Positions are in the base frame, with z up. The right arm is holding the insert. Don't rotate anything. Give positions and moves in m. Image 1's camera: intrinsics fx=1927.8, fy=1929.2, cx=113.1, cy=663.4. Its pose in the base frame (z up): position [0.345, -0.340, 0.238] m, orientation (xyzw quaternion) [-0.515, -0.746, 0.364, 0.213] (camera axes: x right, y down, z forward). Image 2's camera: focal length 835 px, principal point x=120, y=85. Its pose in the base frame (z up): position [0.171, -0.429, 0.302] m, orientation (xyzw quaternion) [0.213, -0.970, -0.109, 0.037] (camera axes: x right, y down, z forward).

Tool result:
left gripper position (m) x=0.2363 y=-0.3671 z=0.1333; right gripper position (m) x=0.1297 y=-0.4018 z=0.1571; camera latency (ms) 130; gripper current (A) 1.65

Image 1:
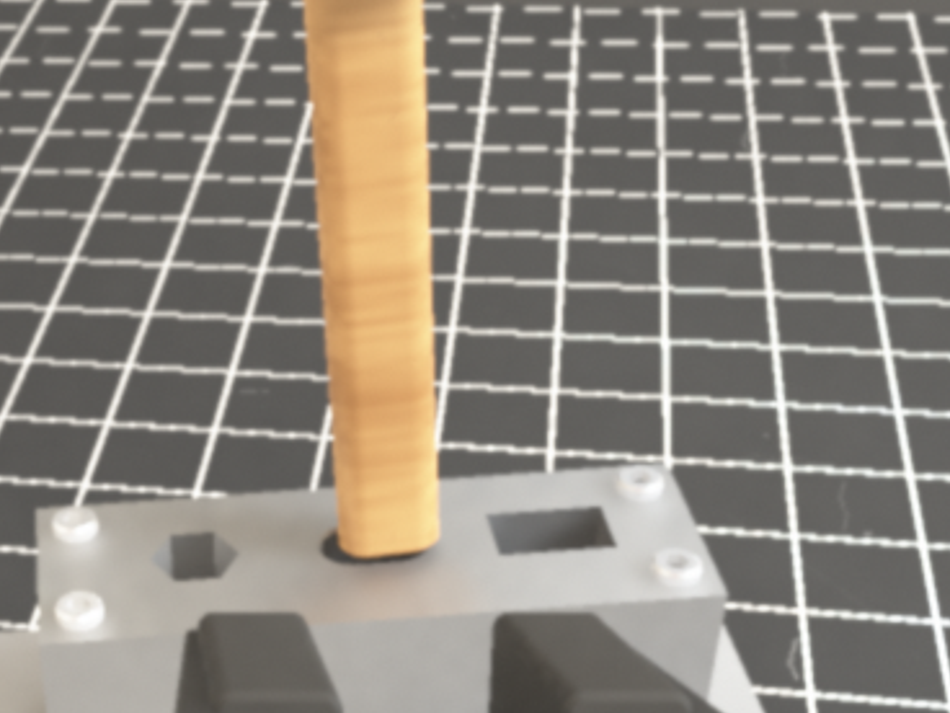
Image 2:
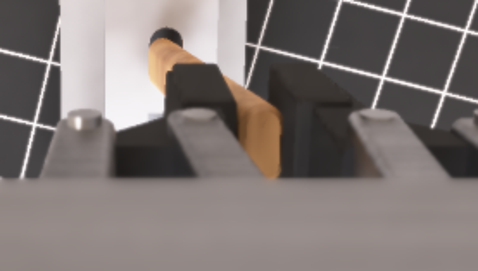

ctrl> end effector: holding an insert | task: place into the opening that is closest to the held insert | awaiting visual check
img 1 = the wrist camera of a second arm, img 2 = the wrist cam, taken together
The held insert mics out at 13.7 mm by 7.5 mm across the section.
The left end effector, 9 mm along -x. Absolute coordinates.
x=0.2273 y=-0.3671 z=0.1333
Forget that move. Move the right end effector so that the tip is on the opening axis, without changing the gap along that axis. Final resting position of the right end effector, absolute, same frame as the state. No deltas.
x=0.1294 y=-0.4042 z=0.1571
